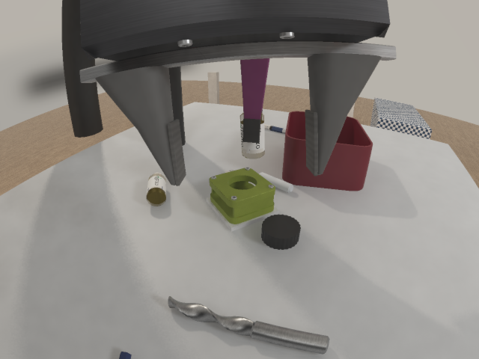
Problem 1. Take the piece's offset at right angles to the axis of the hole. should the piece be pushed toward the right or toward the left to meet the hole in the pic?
toward the left
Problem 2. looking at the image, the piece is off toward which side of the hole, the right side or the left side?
the right side
